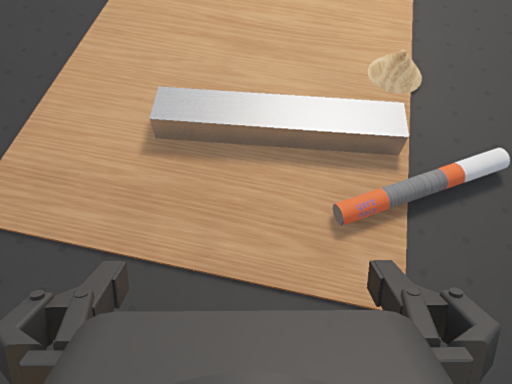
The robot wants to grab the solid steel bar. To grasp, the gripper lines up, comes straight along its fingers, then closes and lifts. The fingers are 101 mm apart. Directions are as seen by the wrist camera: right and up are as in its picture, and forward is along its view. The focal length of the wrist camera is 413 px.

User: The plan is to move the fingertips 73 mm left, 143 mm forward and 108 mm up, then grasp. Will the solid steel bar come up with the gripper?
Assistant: No.
